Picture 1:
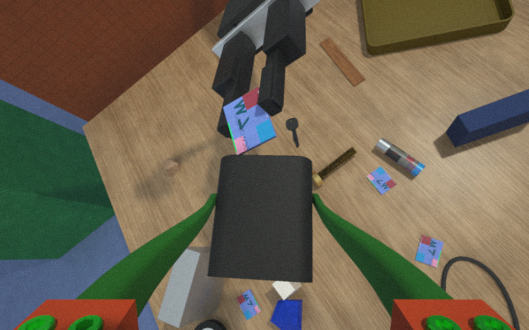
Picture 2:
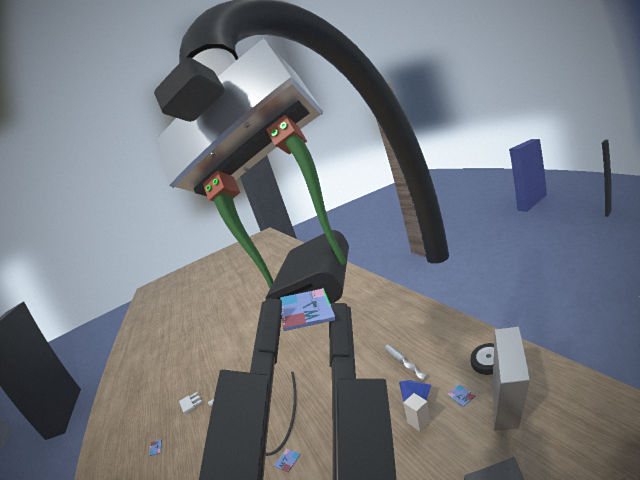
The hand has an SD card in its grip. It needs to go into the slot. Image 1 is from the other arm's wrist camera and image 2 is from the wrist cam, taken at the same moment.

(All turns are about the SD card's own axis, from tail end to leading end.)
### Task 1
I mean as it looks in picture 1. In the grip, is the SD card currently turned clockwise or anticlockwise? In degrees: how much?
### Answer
clockwise, 13.8 degrees
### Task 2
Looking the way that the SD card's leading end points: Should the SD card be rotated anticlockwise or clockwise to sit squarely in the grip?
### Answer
clockwise
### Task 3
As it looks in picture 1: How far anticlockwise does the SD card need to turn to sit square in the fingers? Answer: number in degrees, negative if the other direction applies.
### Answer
13.8
